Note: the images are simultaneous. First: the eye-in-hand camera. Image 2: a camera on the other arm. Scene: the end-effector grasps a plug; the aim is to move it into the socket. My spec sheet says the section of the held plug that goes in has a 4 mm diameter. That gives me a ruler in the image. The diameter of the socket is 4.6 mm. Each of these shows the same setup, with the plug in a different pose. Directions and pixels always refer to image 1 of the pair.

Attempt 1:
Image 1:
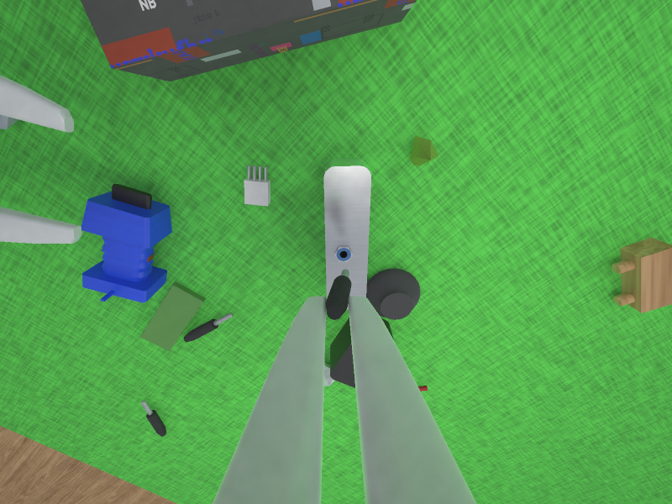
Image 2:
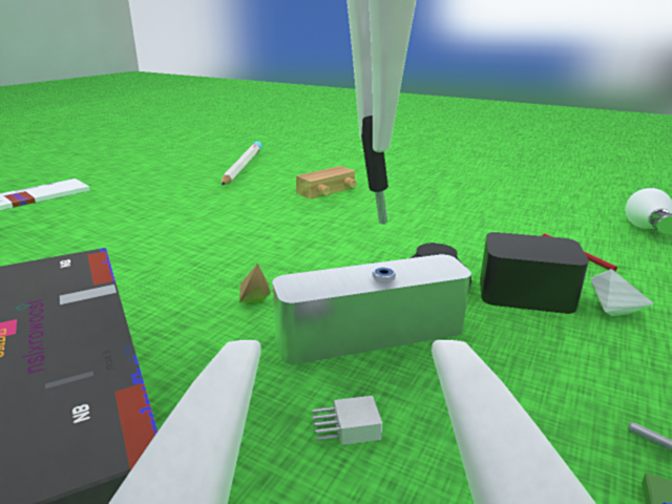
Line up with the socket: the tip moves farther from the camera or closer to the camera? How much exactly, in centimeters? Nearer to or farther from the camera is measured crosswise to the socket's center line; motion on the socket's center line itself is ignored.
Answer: 0.2 cm farther
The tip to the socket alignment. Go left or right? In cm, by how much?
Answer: 0.0 cm
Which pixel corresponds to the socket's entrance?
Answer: (343, 254)
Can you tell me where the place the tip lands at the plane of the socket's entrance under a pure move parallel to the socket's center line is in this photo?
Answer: (343, 252)

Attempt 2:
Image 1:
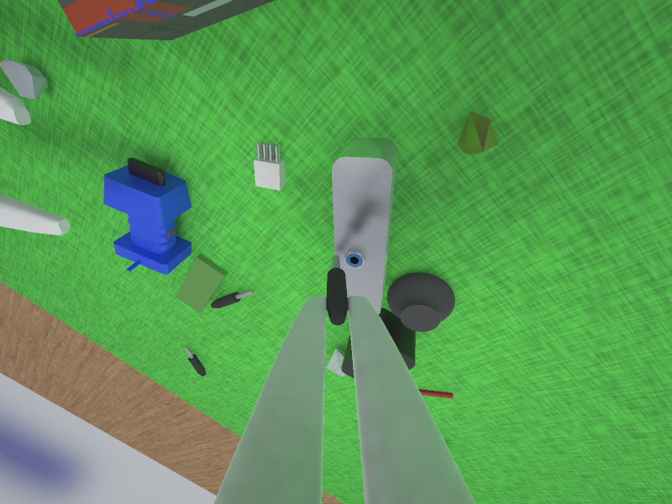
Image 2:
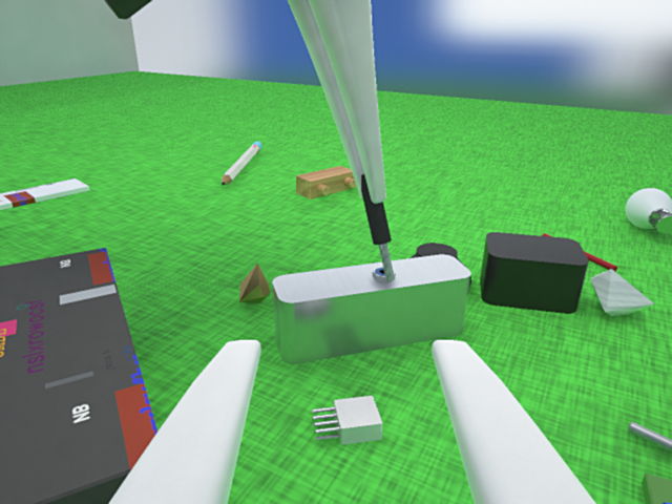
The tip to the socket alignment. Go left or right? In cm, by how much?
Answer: 0.9 cm right
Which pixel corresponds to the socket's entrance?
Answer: (354, 260)
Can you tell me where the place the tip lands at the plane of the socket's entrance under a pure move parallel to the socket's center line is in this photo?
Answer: (336, 257)

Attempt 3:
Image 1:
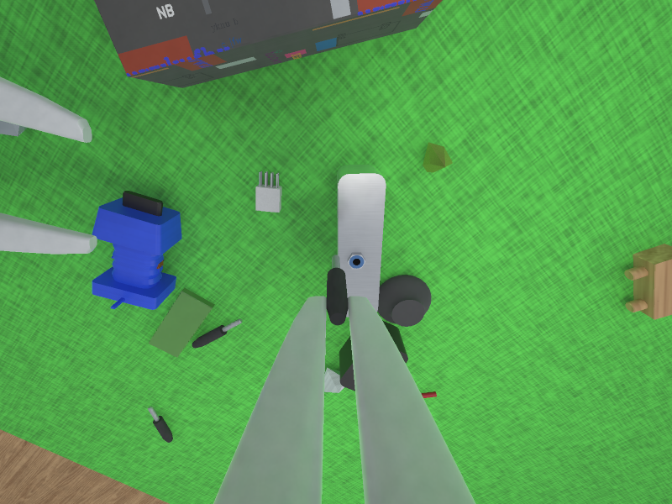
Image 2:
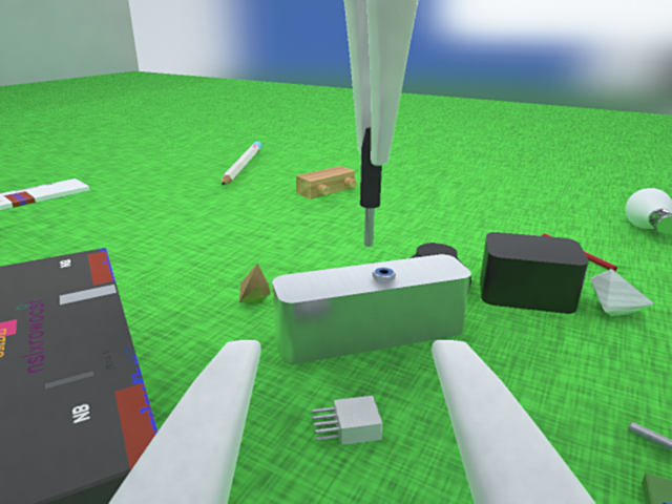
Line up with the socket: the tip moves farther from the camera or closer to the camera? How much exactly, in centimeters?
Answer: 1.4 cm farther
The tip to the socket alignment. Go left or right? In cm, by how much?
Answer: 1.1 cm right
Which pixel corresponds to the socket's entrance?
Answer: (356, 262)
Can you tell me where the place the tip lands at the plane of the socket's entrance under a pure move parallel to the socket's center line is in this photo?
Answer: (335, 242)

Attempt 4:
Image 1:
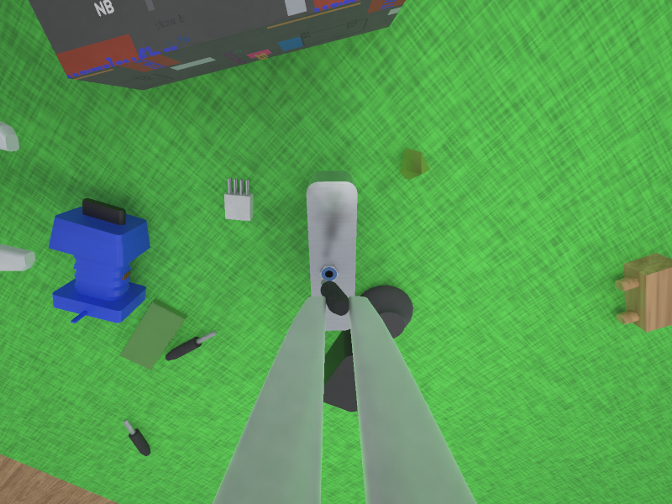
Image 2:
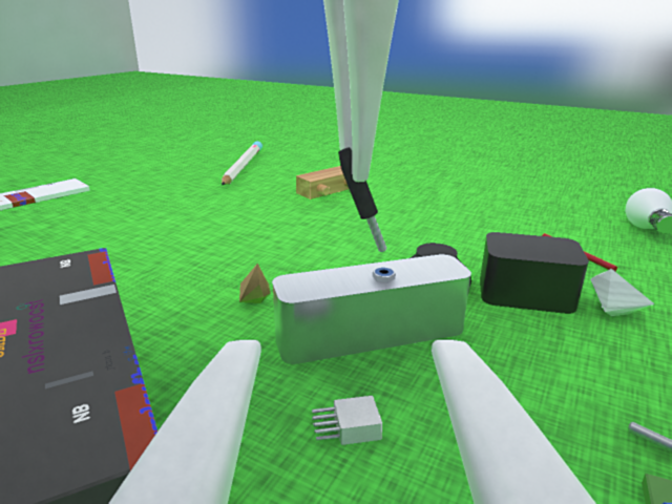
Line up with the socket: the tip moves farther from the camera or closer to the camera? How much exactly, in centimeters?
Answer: 0.2 cm farther
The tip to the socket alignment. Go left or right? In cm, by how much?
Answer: 0.2 cm right
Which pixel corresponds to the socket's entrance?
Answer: (329, 274)
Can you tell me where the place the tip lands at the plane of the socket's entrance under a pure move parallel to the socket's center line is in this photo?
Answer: (325, 271)

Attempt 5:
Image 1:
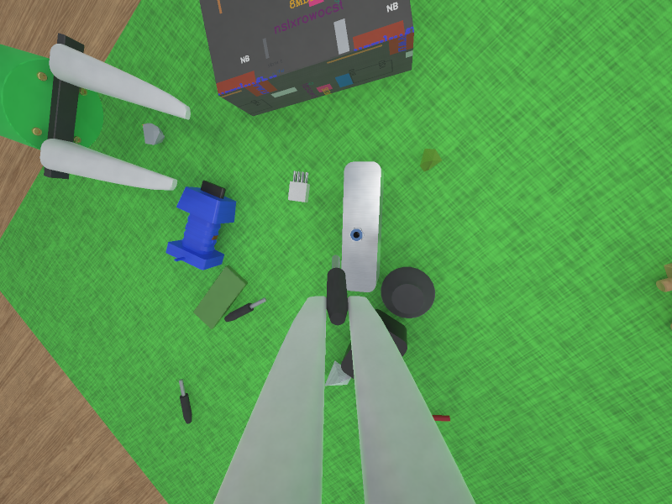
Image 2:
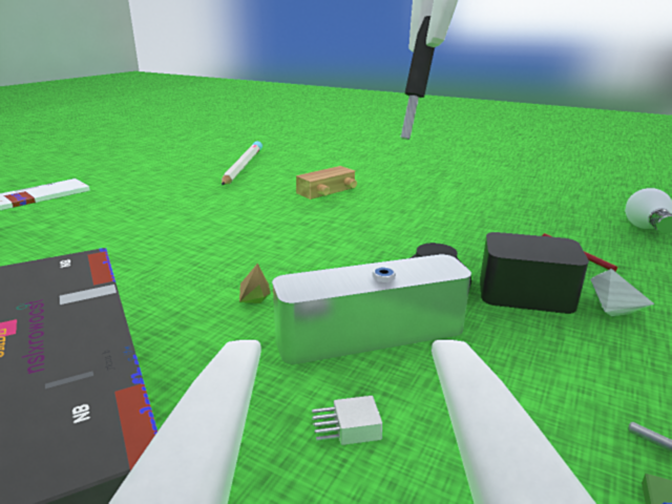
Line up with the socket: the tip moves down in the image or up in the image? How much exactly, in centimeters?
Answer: 0.6 cm up
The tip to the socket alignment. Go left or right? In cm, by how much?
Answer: 0.1 cm right
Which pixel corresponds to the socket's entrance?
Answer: (356, 234)
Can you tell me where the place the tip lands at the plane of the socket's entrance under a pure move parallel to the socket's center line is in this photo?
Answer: (355, 243)

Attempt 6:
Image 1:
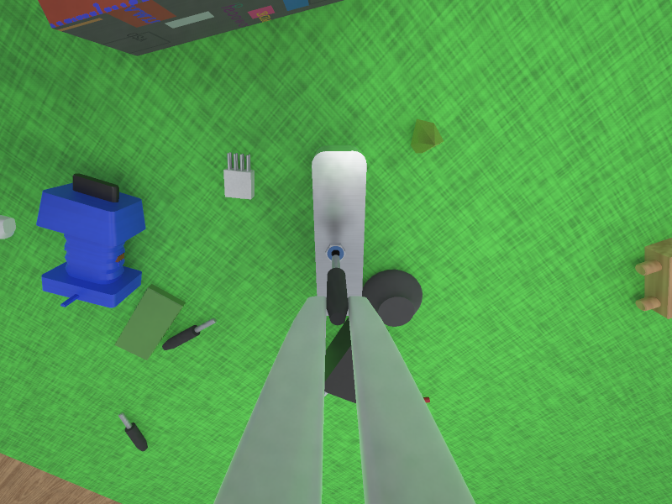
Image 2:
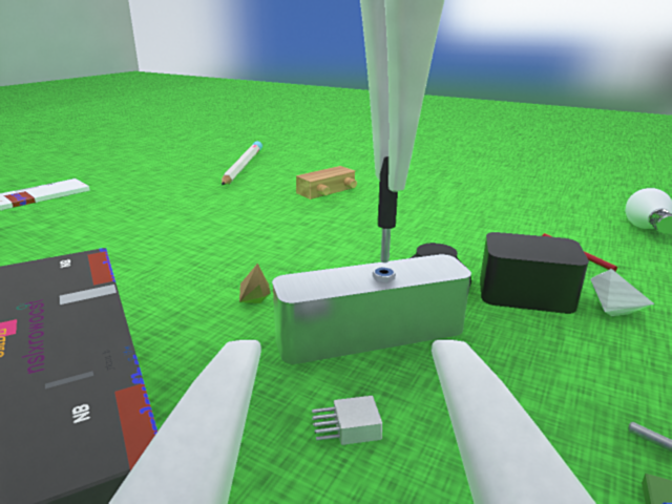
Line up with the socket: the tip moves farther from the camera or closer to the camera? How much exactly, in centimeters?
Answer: 0.0 cm
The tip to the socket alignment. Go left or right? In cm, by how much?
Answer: 0.0 cm
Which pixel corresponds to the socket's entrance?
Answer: (335, 253)
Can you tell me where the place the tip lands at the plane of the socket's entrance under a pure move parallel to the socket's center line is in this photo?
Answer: (335, 253)
